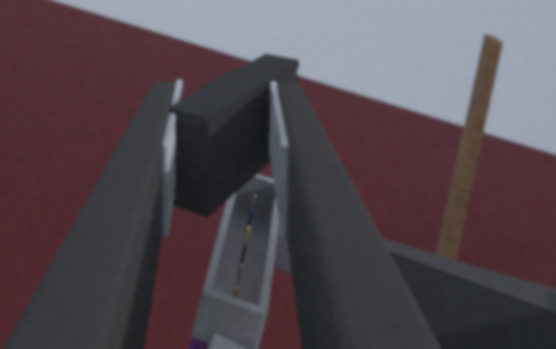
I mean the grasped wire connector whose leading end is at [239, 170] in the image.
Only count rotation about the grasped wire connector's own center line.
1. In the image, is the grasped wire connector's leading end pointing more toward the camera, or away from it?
Away
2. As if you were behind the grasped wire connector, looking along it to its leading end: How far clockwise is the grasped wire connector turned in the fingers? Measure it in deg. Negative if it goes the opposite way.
30
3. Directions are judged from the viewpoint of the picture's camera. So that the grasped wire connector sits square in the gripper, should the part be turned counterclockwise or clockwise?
Counterclockwise
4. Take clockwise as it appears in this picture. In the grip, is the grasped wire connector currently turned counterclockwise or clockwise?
Clockwise
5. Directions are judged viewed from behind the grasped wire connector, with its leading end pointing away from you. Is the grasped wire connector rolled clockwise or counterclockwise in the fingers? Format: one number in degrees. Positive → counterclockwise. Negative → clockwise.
-30
